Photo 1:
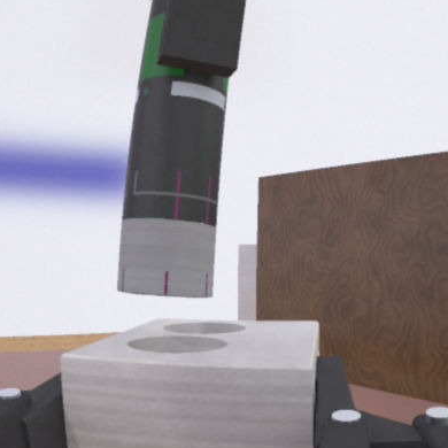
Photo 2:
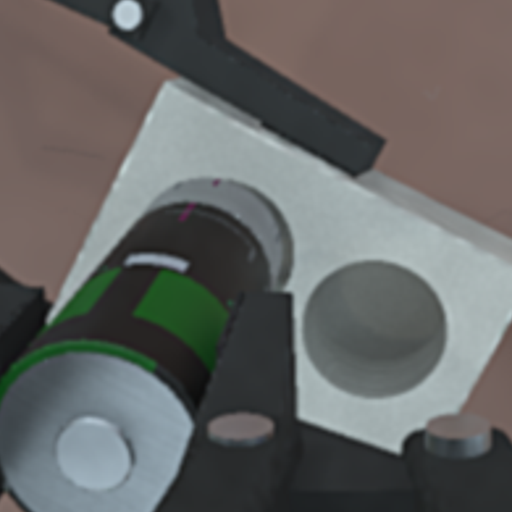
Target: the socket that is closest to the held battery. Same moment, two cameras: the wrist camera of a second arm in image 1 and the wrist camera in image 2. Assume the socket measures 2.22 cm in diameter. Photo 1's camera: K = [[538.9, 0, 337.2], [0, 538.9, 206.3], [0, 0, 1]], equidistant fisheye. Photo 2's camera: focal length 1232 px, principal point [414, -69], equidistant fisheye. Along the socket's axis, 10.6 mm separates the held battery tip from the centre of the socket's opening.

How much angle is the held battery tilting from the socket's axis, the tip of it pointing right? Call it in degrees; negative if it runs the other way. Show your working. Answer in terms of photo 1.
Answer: Tip at [164, 295]
50 mm back along its center line: [184, 75]
If it were straight, that would be at [172, 70]
The difference has a component of 12.6 px right
At about 4.32 px/mm, that's 12.6 / 4.32 = 2.9 mm
Its rear end leans asin(2.9 / 50) = 3° that way, so its tip points left
=> -3
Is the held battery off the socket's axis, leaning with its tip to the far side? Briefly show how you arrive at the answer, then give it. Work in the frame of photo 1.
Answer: If it were straight, the held battery would be seen about 85° from end-on
It's seen about 88° from end-on
Its rear end leans 88 - 85 = 3° to the far side, so its tip points to the near side
=> No
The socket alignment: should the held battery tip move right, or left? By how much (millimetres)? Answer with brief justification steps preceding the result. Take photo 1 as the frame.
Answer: Tip at [164, 295], socket at [177, 343]
Gap along the axis ≈ 10.6 mm
Pushed straight in, it lands at [165, 343]
Its miss has a component of 11.6 px left
Scale that way ≈ 4.55 px/mm
Offset = 11.6 / 4.55 = 2.5 mm
=> Right, 2.5 mm
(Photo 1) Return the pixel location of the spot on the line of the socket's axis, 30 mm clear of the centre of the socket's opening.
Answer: [177, 205]
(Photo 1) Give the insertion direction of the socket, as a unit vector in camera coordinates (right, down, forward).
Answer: [0.00, 1.00, -0.08]
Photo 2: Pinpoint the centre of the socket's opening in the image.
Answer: [222, 250]
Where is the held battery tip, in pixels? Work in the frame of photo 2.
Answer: [209, 248]
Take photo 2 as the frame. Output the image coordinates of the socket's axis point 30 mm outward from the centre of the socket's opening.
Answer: [179, 297]
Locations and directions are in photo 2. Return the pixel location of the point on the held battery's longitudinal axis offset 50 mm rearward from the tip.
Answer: [139, 372]
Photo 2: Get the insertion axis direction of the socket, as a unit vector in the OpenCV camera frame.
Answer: [0.03, 0.05, 1.00]
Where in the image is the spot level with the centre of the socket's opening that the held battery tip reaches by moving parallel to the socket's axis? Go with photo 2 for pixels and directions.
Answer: [222, 234]
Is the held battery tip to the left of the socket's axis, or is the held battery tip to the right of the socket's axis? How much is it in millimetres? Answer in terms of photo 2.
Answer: Right, 0.1 mm
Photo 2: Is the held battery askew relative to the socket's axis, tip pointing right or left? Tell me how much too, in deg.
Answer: Left, 2°
